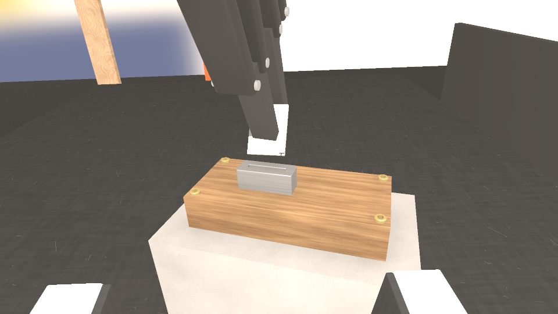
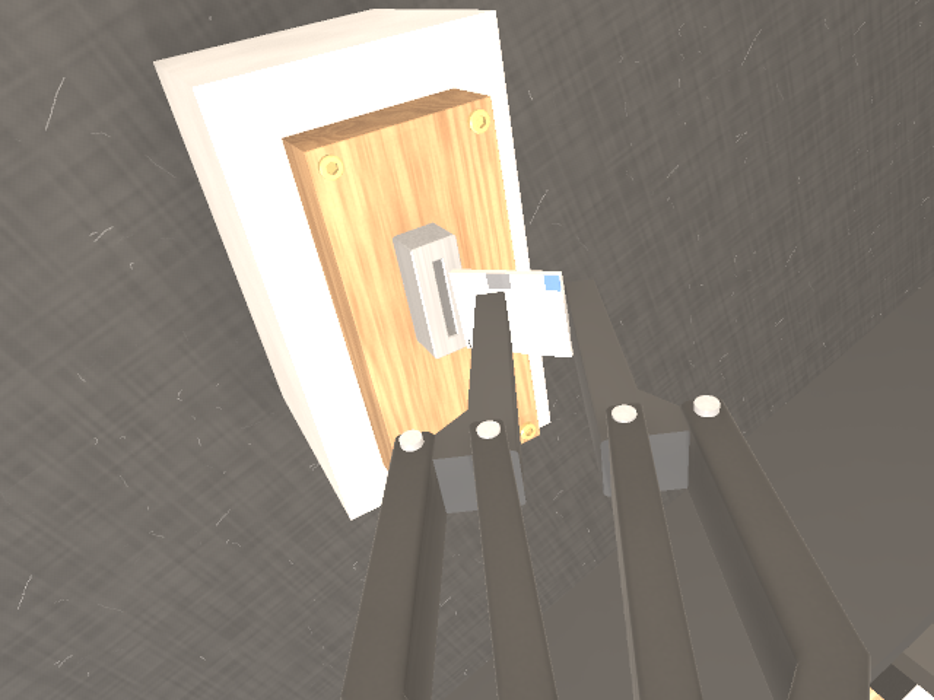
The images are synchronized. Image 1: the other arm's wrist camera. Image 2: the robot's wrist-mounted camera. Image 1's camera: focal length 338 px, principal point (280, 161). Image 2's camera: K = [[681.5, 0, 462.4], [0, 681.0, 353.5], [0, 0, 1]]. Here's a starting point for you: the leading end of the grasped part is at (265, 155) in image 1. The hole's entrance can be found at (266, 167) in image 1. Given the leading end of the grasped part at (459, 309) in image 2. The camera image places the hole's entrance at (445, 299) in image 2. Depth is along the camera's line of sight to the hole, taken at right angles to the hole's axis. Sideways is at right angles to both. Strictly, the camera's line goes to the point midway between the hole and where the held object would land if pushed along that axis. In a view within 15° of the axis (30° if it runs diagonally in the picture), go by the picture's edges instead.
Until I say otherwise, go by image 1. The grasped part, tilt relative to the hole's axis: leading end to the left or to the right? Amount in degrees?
Left, 8 deg
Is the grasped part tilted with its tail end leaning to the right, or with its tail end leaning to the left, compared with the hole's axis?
Right
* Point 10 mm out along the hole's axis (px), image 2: (461, 311)
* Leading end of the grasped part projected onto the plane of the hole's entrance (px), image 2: (446, 299)
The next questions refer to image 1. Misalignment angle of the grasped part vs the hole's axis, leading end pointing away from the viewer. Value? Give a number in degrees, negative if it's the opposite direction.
-33
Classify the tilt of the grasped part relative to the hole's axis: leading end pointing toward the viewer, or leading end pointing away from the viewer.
Toward
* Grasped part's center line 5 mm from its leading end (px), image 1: (266, 147)
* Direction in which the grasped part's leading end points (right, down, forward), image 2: [-0.86, -0.08, 0.51]
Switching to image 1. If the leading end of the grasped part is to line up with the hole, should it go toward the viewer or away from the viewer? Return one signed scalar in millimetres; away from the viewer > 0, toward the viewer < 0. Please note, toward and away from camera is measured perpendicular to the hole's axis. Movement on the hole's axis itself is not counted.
-0.1
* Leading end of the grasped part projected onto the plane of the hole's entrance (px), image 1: (266, 167)
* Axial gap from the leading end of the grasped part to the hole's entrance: 8.7 mm
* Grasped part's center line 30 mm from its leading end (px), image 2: (559, 315)
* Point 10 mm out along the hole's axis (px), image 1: (265, 153)
